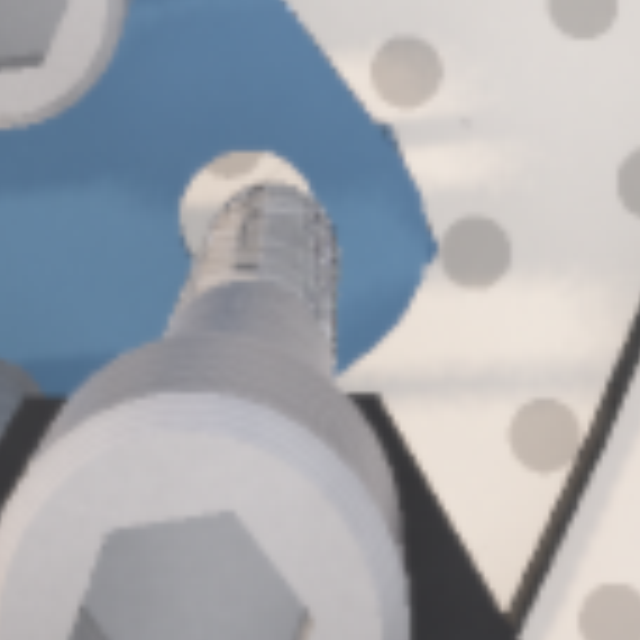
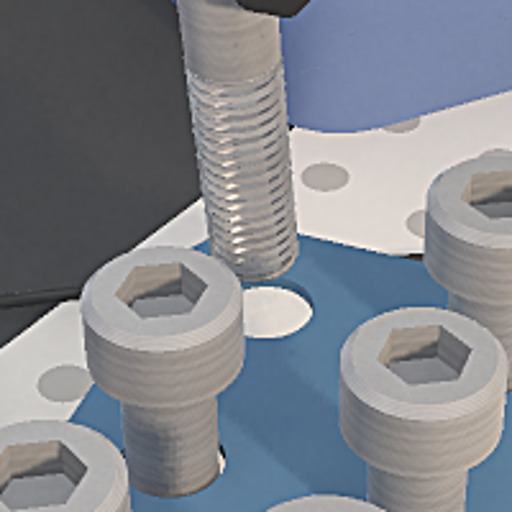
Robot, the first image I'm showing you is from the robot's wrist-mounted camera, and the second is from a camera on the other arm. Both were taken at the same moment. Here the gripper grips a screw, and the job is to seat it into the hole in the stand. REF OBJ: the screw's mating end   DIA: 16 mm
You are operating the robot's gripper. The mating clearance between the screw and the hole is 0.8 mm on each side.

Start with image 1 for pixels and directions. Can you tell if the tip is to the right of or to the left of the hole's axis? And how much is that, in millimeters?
right, 3.0 mm
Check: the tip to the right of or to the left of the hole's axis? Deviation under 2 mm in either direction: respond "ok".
right
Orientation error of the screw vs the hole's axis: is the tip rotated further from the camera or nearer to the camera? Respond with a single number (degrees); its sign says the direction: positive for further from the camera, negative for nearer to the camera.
7
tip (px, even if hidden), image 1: (272, 248)
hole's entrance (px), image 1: (248, 220)
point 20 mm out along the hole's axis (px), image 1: (248, 281)
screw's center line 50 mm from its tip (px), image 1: (241, 390)
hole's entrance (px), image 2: (265, 306)
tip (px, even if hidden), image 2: (254, 253)
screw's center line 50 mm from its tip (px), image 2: (230, 33)
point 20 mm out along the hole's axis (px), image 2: (263, 218)
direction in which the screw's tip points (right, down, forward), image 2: [0.05, 0.67, 0.74]
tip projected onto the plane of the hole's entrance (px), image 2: (255, 298)
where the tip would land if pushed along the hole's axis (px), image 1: (271, 218)
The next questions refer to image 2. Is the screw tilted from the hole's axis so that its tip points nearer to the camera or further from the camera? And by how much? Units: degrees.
further, 7°
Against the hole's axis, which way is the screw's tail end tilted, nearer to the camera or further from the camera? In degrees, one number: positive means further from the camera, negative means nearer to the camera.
-7
